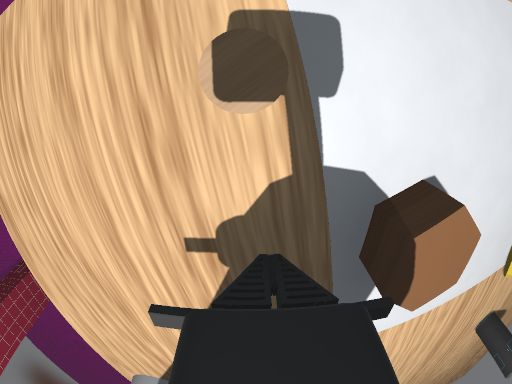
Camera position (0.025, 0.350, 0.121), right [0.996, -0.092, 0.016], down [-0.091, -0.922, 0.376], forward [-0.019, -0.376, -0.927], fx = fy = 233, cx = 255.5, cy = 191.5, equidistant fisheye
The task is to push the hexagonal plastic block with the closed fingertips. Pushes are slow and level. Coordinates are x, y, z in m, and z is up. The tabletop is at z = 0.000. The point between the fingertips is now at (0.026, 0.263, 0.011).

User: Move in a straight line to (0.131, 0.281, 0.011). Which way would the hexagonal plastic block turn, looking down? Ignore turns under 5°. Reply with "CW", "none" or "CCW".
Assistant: CW

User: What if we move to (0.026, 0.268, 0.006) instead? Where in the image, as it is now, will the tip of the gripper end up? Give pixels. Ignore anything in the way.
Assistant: (268, 246)
